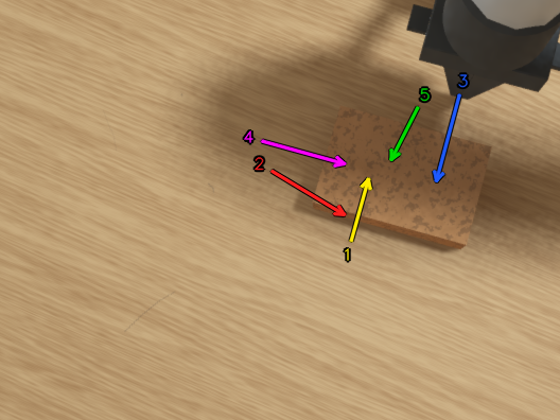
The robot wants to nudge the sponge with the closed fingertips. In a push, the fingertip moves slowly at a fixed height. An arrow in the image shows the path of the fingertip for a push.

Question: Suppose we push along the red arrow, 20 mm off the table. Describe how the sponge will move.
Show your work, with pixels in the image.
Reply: The push goes from [272, 171] to [344, 214].
In the image, it goes mostly right.
The center of mass is at [401, 178].
The push's line passes below the center of mass.
Pushing right, below the center of mass, turns it counterclockwise.
Answer: It slides, and turns counterclockwise by about 20° (seen from above).
